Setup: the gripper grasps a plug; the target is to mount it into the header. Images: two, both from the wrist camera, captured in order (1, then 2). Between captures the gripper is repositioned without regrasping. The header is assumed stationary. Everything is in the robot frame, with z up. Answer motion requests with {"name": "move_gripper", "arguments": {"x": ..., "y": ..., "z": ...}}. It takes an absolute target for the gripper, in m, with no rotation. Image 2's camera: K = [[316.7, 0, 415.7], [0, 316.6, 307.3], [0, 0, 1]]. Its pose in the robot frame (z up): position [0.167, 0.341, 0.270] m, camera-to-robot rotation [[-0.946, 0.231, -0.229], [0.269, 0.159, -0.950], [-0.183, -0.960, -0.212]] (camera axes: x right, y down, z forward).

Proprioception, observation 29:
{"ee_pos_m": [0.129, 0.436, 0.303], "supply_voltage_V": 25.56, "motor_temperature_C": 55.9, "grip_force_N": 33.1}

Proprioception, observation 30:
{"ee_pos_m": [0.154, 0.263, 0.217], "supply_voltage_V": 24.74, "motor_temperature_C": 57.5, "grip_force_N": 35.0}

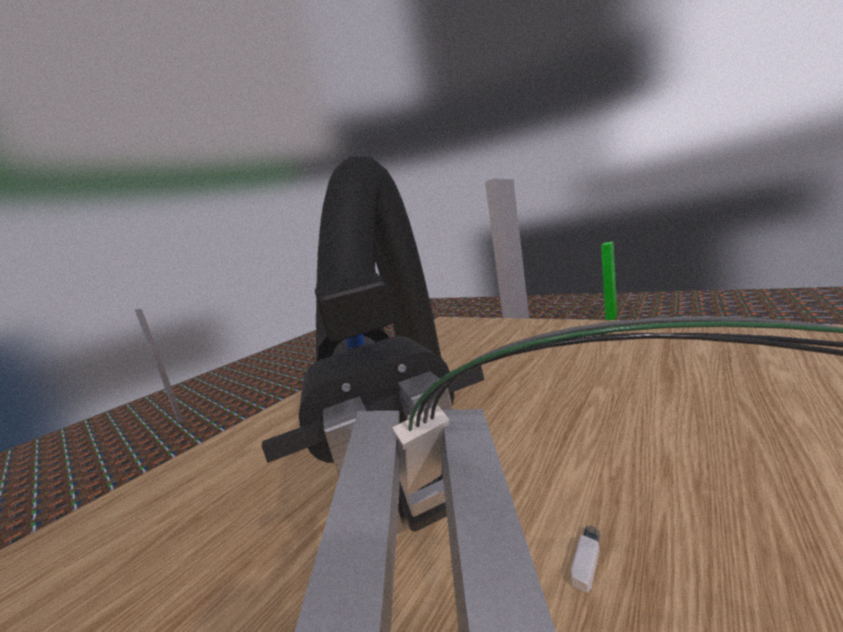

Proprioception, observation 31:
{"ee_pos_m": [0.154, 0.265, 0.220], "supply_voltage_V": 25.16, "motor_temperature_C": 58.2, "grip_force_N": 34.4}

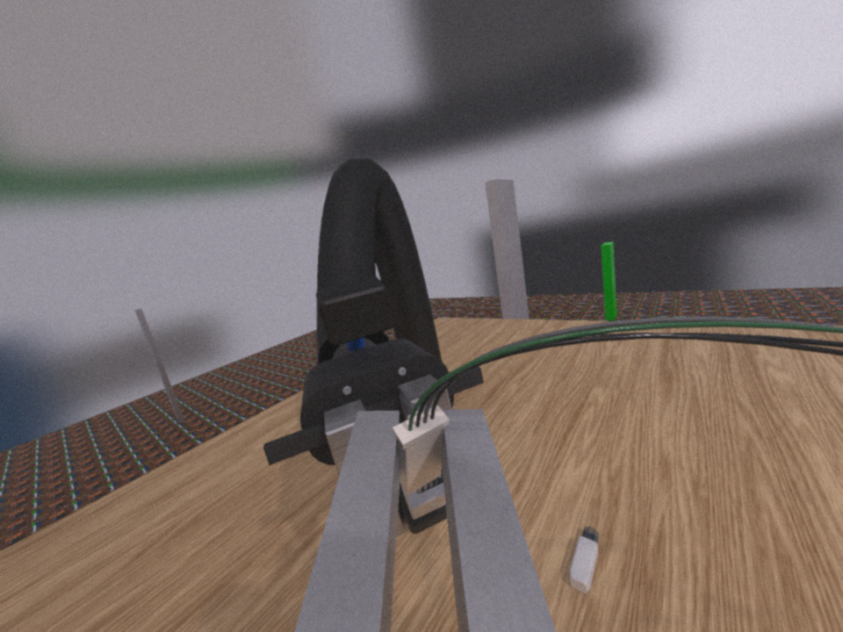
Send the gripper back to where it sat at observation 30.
{"name": "move_gripper", "arguments": {"x": 0.154, "y": 0.263, "z": 0.217}}
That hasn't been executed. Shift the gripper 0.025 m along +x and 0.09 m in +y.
{"name": "move_gripper", "arguments": {"x": 0.179, "y": 0.355, "z": 0.220}}
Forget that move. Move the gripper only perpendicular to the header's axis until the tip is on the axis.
{"name": "move_gripper", "arguments": {"x": 0.150, "y": 0.263, "z": 0.221}}
